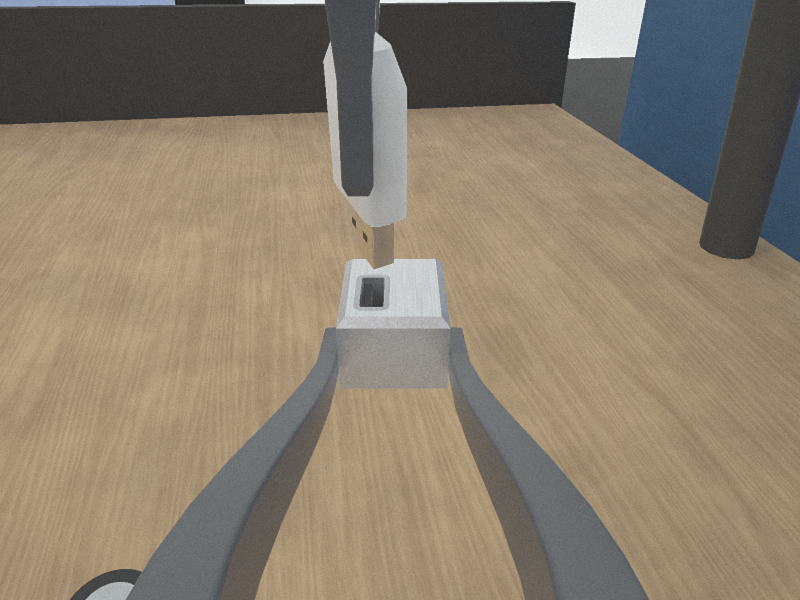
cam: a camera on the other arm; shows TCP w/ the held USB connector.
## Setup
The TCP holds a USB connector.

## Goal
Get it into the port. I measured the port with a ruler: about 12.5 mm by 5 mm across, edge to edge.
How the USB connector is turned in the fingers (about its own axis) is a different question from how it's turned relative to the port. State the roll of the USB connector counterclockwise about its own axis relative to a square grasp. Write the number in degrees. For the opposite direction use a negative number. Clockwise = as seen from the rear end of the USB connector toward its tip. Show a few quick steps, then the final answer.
Across its tip, its midline runs from (360, 252) to (381, 246)
Square in the fingers, that would run from (359, 249) to (382, 249)
So it's rolled about 26° counterclockwise
=> 26
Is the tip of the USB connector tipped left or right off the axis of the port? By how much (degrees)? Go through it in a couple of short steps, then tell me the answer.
Tip at (371, 249)
10 mm back along its center line: (369, 207)
If it were straight, that would be at (370, 202)
The difference has a component of 0.7 px left
At about 5.31 px/mm, that's 0.7 / 5.31 = 0.1 mm
Its rear end leans asin(0.1 / 10) = 1° that way, so its tip points right
=> Right, 1°
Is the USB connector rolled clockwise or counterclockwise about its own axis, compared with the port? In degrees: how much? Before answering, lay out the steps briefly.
Across its tip, its midline runs from (360, 252) to (381, 246)
Matched to the port, that would run from (359, 249) to (382, 249)
So it's rolled about 26° counterclockwise
=> Counterclockwise, 26°
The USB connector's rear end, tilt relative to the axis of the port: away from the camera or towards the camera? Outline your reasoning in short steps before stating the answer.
If it were straight, the USB connector would be seen about 63° from end-on
It's seen about 51° from end-on
Its rear end leans 63 - 51 = 12° towards the camera, so its tip points away from the camera
=> Towards
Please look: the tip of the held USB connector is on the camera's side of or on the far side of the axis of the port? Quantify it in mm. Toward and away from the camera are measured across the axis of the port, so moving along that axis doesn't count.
Camera's side, 4.3 mm
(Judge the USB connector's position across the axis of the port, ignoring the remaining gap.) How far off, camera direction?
4.3 mm too close to the camera.
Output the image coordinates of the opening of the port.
(372, 291)
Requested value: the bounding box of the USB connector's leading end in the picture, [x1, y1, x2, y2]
[349, 230, 394, 270]
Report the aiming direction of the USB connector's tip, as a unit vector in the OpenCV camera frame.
[0.00, 0.73, 0.69]
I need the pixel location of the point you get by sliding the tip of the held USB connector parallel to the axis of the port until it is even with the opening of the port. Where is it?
(372, 302)
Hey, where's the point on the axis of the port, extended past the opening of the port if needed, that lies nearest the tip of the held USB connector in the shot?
(371, 240)
